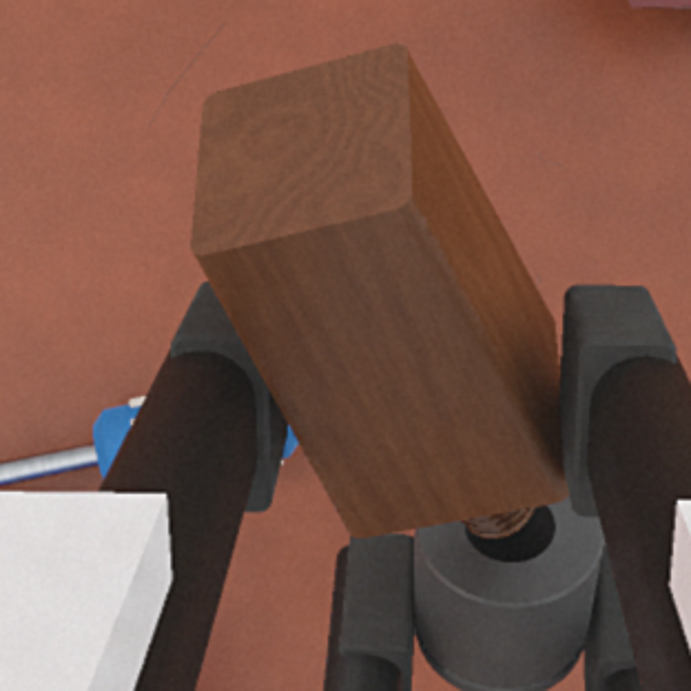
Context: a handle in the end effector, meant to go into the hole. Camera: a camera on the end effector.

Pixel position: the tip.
(497, 503)
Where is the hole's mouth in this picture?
(509, 524)
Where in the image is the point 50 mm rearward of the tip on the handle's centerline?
(357, 247)
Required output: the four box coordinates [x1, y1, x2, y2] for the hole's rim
[464, 488, 555, 562]
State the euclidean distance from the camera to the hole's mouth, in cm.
17.5 cm
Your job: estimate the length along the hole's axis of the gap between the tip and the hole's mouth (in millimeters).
5 mm
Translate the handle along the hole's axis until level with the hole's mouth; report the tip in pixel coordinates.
(495, 529)
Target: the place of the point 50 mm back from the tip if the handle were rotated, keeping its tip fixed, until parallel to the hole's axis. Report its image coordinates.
(523, 187)
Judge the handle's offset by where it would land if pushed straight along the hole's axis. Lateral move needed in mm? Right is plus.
2 mm
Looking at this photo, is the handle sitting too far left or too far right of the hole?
It's sitting too far left.
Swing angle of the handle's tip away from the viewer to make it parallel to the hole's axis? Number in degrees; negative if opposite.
-8
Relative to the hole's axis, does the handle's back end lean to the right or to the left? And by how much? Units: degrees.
Left, 17°
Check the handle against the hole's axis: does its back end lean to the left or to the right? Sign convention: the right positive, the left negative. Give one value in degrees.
-17
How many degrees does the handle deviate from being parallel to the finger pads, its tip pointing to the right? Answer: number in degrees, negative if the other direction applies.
+18
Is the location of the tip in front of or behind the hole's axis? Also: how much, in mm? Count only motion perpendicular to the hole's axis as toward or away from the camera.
In front, 1 mm
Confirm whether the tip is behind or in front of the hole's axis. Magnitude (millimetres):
In front, 1 mm
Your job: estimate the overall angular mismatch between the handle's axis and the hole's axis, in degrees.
19°
